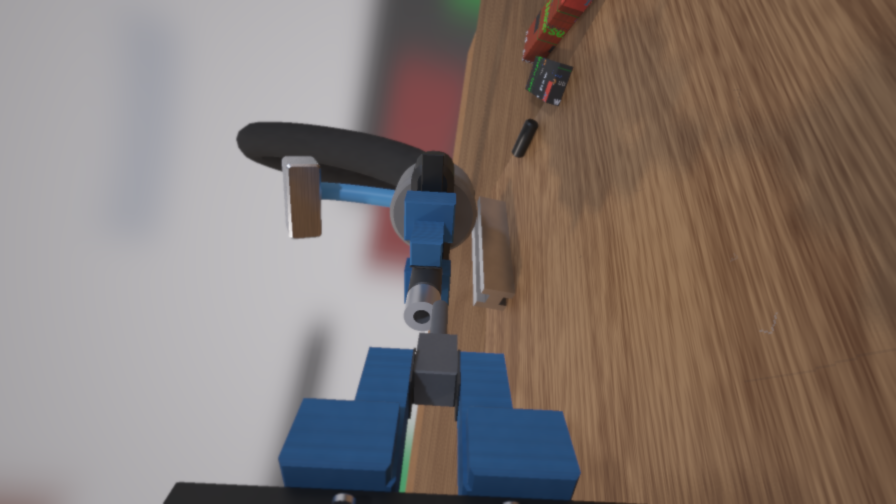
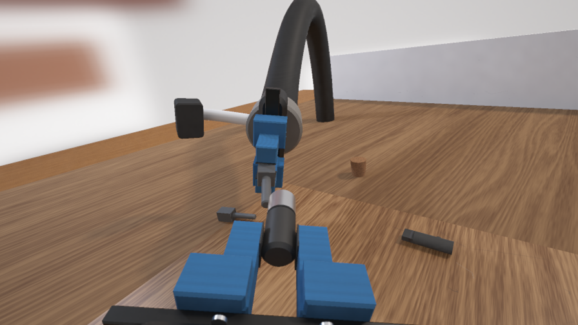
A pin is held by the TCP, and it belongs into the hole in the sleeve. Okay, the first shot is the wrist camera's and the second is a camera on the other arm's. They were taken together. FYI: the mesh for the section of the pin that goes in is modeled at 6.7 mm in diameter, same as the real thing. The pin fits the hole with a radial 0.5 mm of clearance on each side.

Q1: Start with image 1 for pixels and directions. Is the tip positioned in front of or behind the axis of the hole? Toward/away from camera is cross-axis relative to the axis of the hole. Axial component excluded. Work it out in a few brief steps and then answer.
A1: Image 1: tip at (440, 305), hole at (421, 316)
Image 2: tip at (266, 205), hole at (282, 200)
Let g be the gap along the axis, d the offset away from image 1's camera, and s the offset to the right in image 1
s ≈ 7.7 mm
In image 1 it looks -5.4 mm out along the axis: 0.61 g + 0.79 d - 0.03 s = -5.4
In image 2 it looks -10.1 mm across the axis (right is positive): 1.0 d + 0.03 s = -10.1
Solving: g = 4.9 mm, d = -10.3 mm
=> In front
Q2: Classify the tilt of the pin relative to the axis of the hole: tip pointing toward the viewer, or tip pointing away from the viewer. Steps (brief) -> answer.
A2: Tip at (440, 305)
50 mm back along its center line: (434, 388)
If it were straight, that would be at (435, 400)
The difference has a component of 11.6 px toward the viewer
At about 2.32 px/mm, that's 11.6 / 2.32 = 5.0 mm
Its back end leans asin(5.0 / 50) = 6° that way, so its tip points away from the viewer
=> Away
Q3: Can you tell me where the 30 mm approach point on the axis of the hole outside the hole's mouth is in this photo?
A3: (415, 365)
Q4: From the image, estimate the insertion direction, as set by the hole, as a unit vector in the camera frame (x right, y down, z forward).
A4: [0.01, -0.47, 0.88]
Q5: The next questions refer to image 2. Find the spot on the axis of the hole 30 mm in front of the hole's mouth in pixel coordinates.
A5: (284, 175)
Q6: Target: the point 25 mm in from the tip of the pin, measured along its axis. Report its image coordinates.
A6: (266, 183)
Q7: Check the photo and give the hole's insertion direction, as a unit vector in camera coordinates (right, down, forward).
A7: [-0.02, 0.47, -0.88]
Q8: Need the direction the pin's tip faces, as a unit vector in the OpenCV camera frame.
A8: [0.08, 0.49, -0.87]
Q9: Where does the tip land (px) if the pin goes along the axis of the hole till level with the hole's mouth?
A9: (265, 210)
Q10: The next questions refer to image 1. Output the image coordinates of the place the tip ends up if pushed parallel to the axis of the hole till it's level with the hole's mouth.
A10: (440, 299)
